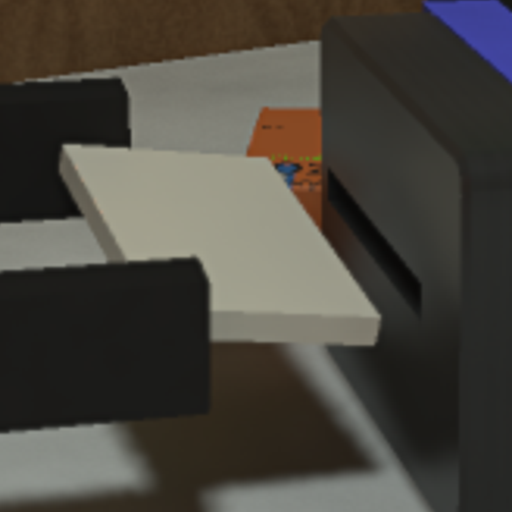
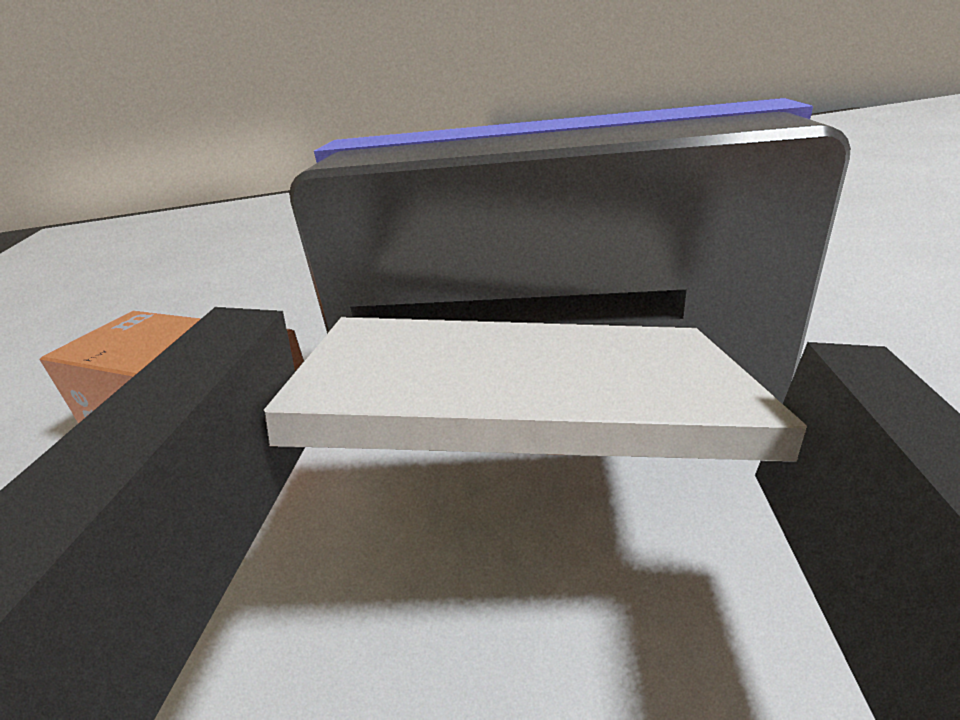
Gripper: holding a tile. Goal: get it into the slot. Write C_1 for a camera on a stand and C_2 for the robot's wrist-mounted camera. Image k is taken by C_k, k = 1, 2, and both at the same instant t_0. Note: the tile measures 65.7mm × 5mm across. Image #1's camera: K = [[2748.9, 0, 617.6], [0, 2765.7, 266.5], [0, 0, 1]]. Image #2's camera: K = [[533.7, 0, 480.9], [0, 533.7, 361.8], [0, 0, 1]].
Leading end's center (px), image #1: [319, 246]
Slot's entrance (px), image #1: [371, 239]
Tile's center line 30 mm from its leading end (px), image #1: [146, 237]
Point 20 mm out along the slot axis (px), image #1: [256, 248]
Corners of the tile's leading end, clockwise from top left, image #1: [268, 157], [381, 317], [375, 345], [263, 183]
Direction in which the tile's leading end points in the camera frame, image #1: [0.90, 0.05, 0.44]
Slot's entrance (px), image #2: [512, 312]
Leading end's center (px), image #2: [518, 335]
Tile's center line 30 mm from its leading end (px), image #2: [530, 409]
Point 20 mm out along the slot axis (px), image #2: [508, 365]
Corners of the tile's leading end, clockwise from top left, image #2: [341, 317], [695, 328], [691, 353], [343, 342]
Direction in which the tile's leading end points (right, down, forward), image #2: [0.01, -0.38, 0.93]
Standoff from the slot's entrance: 9 mm
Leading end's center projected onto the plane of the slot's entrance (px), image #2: [519, 312]
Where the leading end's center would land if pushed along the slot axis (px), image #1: [373, 242]

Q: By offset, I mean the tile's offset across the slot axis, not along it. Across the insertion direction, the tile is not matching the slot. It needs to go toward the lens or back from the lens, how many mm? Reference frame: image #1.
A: Back from the lens, 1 mm.

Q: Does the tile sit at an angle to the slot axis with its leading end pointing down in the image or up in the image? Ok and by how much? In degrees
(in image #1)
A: Down, 7 degrees

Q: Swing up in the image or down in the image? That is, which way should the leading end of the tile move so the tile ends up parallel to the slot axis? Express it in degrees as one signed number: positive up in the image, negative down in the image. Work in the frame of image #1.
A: 7

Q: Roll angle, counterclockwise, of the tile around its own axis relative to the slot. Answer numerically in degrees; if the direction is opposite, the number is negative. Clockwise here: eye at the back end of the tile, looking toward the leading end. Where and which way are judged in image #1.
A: -7

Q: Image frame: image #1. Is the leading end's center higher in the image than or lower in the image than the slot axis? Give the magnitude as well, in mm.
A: Lower, 1 mm

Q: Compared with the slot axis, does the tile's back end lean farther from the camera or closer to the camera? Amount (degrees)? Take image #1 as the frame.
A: Closer, 8 degrees

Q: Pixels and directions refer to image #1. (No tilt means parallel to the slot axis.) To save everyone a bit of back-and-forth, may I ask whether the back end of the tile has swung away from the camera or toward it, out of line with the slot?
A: Toward
